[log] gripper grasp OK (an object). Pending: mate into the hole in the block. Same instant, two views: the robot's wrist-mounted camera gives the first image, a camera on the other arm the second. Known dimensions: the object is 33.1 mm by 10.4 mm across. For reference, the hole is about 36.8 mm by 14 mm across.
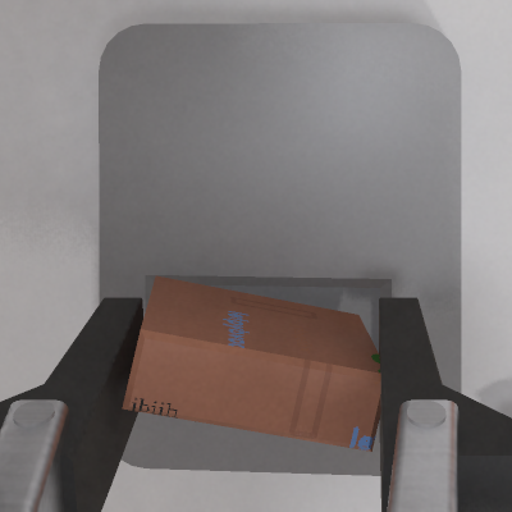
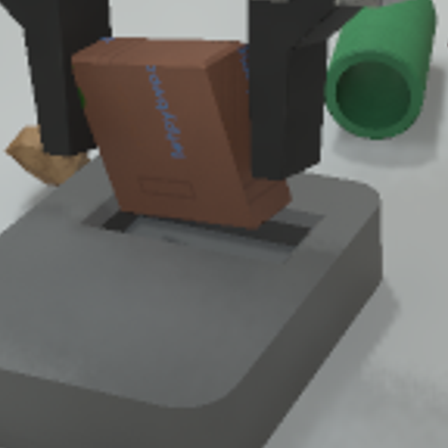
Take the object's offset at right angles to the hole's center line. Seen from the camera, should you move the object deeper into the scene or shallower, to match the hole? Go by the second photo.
Deeper
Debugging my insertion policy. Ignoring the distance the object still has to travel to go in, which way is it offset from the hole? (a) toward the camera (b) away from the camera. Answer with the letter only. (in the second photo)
a
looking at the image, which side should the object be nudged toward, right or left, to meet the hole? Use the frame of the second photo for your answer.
left
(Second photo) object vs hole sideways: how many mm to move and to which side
0.6 mm, left
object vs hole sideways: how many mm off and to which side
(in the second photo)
0.6 mm, right
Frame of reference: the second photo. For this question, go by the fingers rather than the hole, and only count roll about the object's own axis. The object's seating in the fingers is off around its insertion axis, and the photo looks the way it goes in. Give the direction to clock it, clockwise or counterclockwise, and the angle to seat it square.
counterclockwise, 13.0°
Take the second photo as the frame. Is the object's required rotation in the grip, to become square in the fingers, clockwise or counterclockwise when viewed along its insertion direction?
Counterclockwise
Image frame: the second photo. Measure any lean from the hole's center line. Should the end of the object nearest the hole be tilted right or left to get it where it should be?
left
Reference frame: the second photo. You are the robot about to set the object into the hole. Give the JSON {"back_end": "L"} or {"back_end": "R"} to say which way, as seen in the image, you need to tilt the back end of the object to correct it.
{"back_end": "R"}
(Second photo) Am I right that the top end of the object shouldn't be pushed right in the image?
No
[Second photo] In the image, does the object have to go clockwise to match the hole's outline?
No.
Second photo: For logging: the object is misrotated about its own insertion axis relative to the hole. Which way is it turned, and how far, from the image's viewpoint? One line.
clockwise 13.1 degrees
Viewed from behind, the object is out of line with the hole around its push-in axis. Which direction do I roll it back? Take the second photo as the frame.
Counterclockwise
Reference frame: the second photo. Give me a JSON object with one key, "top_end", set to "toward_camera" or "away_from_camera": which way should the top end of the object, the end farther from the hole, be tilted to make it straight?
{"top_end": "toward_camera"}
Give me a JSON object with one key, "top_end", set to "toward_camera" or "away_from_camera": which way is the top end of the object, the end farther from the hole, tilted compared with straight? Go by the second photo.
{"top_end": "away_from_camera"}
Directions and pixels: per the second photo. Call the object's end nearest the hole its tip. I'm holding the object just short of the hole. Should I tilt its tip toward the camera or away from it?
Away from the camera.
